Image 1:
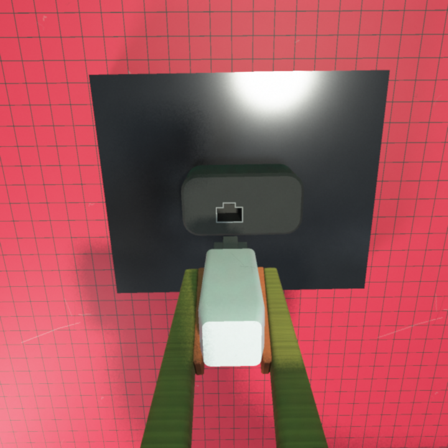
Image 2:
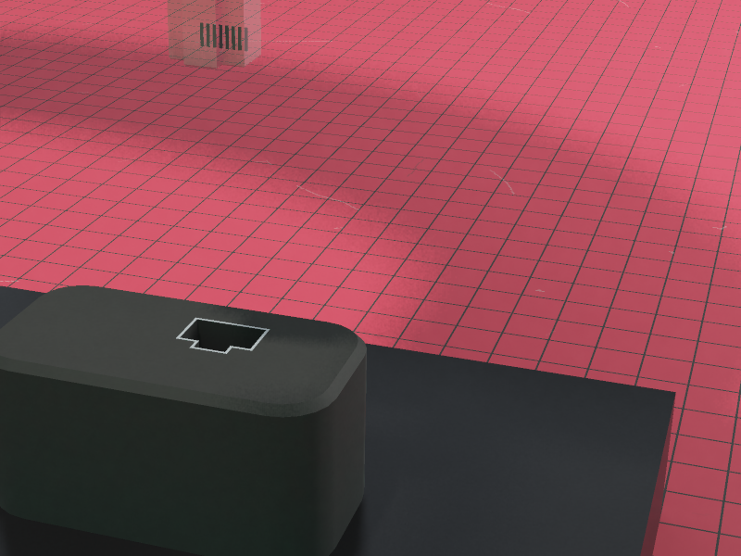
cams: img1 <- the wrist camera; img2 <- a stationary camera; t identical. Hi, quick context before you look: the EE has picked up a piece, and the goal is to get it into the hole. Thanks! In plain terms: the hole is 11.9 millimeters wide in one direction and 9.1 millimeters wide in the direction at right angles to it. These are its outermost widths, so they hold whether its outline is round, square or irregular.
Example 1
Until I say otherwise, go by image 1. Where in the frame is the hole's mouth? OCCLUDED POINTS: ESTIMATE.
[229, 214]
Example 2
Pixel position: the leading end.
[230, 250]
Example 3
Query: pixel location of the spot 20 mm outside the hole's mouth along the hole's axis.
[229, 228]
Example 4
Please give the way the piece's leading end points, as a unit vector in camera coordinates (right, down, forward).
[0.00, -0.32, 0.95]
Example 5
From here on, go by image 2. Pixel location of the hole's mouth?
[223, 334]
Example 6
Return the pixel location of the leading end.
[215, 57]
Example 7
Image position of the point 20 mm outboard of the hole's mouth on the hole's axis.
[219, 216]
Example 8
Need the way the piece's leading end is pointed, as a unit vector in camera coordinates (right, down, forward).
[-0.02, 0.91, 0.42]
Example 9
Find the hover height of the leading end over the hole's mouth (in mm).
44.8 mm
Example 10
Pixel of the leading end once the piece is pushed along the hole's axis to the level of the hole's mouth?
[223, 334]
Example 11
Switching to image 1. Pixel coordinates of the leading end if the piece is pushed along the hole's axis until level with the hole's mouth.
[229, 214]
